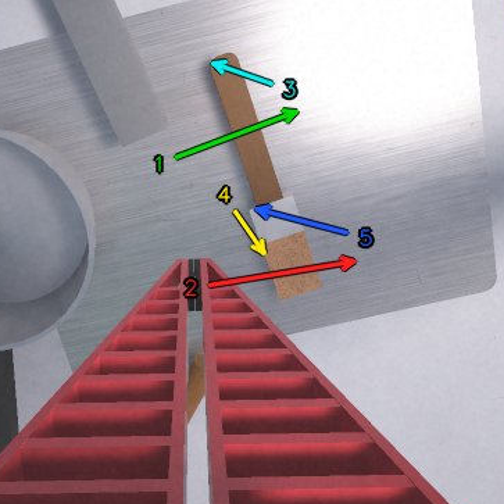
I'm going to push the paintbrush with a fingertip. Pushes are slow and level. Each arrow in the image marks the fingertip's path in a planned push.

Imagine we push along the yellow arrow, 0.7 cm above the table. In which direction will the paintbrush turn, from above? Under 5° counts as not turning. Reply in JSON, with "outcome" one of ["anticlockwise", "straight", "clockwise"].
{"outcome": "straight"}
